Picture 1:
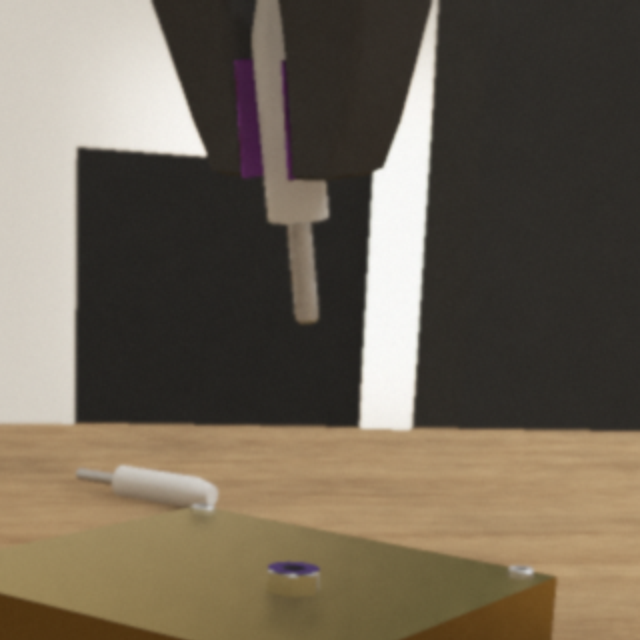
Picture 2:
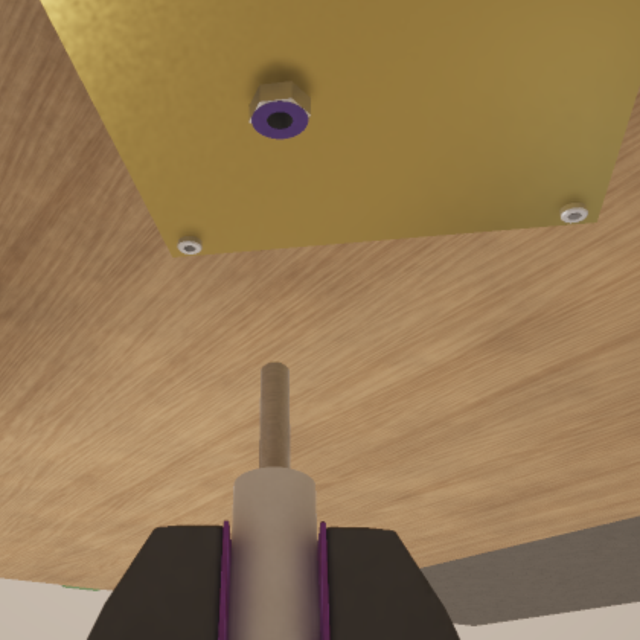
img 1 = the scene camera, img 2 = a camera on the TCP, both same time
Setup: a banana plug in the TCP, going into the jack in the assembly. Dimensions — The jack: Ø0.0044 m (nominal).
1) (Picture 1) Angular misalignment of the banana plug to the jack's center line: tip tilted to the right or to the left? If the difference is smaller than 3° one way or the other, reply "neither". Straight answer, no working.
Right

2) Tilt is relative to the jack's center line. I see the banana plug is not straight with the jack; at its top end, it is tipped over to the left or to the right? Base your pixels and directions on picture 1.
It is tipped to the left.

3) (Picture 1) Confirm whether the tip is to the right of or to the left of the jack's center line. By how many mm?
0 mm

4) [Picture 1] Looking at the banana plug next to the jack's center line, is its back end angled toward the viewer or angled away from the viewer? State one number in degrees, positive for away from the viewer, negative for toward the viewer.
-7.7

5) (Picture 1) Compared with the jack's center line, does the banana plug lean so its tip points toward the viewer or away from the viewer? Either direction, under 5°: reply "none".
Away

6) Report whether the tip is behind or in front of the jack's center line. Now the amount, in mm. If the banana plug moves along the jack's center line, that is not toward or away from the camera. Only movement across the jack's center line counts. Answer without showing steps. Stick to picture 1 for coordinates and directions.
0 mm

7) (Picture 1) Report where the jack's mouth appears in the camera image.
(293, 568)

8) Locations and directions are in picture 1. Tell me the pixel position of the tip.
(307, 321)

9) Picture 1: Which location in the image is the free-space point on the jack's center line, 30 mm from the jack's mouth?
(300, 406)

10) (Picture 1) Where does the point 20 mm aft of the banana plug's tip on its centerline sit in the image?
(297, 206)

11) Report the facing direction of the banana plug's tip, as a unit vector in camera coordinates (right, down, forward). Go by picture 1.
[0.06, 0.92, 0.39]

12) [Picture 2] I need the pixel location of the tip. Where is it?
(275, 367)

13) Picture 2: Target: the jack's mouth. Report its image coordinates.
(279, 120)

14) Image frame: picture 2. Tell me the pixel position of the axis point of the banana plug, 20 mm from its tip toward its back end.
(274, 501)

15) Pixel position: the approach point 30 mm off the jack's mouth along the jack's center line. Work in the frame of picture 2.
(279, 273)

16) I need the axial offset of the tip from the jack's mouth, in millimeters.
45

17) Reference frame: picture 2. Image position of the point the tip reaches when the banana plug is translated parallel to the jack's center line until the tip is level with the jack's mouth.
(276, 120)

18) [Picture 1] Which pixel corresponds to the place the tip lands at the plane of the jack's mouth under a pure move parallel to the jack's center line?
(296, 568)

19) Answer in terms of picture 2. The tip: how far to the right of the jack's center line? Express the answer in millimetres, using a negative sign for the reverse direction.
-1
